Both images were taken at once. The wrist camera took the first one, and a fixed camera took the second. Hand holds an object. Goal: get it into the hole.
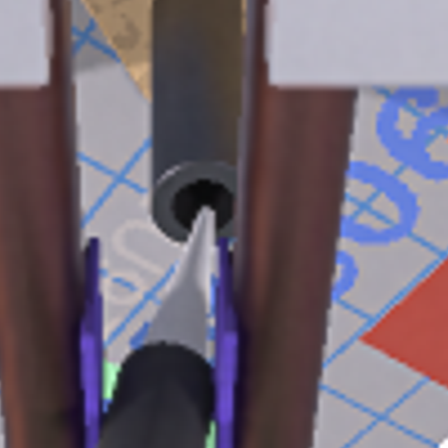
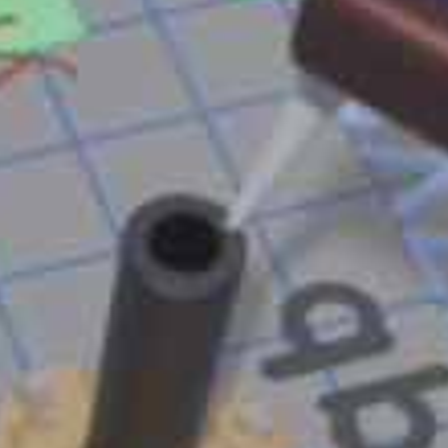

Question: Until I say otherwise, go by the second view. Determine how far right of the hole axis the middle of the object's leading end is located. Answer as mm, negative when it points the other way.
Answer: 5
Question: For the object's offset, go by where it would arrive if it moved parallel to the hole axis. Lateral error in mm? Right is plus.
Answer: 5 mm
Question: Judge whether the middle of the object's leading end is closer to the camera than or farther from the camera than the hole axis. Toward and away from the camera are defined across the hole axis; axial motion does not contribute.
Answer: Closer
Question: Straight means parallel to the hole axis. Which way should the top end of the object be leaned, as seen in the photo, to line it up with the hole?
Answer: Left
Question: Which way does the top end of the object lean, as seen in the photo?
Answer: Right
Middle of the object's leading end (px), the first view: (206, 213)
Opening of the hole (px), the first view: (203, 206)
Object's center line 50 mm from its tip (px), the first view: (159, 415)
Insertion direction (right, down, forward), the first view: [0.00, -0.75, 0.66]
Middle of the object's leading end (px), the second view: (232, 223)
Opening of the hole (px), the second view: (185, 242)
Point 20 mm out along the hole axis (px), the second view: (206, 142)
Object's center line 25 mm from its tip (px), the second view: (315, 97)
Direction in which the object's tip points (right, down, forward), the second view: [-0.25, 0.51, 0.82]
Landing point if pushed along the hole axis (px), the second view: (222, 266)
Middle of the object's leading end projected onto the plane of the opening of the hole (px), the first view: (205, 175)
